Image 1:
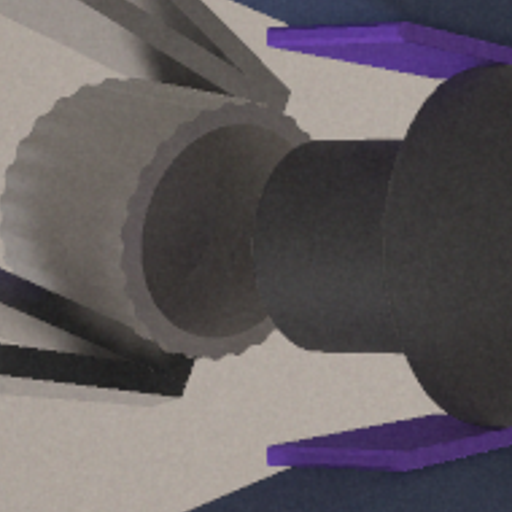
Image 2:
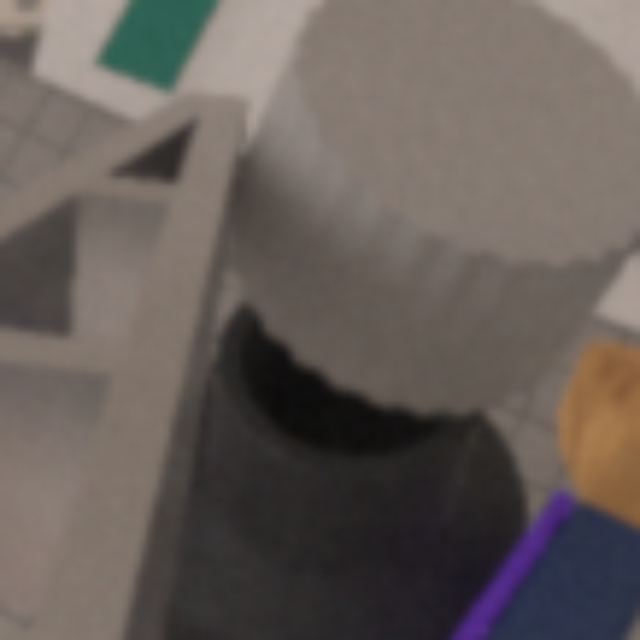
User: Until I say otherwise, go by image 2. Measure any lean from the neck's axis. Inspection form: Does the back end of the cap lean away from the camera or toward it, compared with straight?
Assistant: The back end leans 2° away from the camera.
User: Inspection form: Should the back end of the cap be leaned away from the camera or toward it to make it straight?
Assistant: The back end should be leaned 2° toward the camera.
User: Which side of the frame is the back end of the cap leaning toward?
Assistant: Right
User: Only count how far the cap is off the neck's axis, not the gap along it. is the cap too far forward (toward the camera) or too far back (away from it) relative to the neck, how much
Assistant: too far back, 1 mm
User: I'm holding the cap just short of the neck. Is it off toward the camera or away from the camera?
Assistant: It's off away from the camera.
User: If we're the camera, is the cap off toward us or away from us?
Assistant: away from us
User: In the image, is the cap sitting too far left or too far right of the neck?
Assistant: Right
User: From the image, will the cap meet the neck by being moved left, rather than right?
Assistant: Yes
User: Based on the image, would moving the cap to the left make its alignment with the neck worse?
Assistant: No
